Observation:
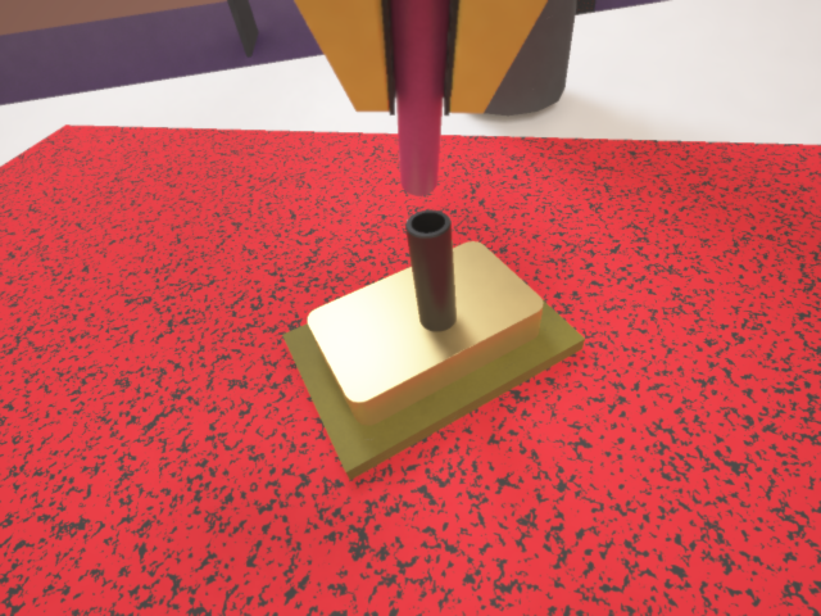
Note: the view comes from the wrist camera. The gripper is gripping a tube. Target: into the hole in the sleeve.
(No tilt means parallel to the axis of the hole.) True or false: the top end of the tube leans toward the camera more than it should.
True
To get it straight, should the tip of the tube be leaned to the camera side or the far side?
Lean it 22.6° to the camera side.
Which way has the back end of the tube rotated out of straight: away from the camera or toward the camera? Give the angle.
Toward the camera, 22.6°
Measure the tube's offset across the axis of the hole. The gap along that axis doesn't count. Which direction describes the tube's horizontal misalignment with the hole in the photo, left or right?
Left
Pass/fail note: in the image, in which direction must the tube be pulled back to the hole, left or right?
Right
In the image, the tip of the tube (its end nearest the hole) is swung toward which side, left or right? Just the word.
left
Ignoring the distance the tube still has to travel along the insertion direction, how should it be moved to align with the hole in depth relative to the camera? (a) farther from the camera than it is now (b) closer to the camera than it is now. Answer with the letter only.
a
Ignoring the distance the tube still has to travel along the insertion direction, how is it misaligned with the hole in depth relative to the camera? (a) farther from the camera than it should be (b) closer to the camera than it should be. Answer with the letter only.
b
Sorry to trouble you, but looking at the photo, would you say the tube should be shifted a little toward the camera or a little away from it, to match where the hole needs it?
away
